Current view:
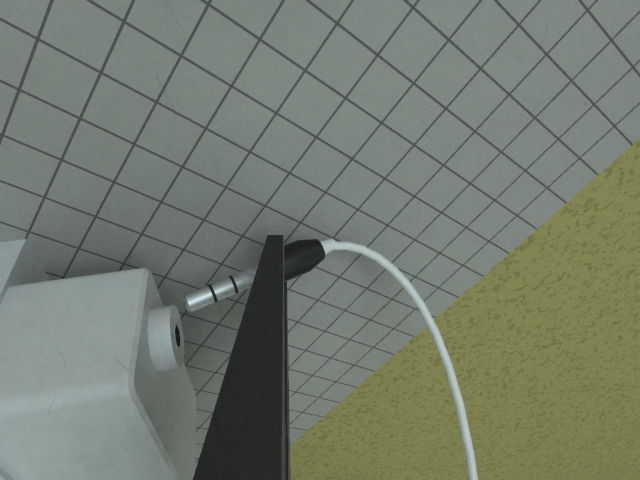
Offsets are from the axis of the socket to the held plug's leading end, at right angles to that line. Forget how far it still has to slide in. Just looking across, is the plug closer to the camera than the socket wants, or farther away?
farther away
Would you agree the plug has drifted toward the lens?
No
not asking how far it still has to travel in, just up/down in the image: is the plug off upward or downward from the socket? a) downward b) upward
b
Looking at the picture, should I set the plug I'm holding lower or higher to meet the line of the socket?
lower
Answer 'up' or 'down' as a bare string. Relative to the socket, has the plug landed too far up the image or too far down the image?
up
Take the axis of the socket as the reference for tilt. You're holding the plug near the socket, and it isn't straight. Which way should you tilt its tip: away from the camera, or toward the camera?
away
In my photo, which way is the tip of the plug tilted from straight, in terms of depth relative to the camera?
Toward the camera
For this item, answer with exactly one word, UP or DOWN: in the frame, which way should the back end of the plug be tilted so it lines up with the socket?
DOWN
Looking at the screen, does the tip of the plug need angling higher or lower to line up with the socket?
Higher
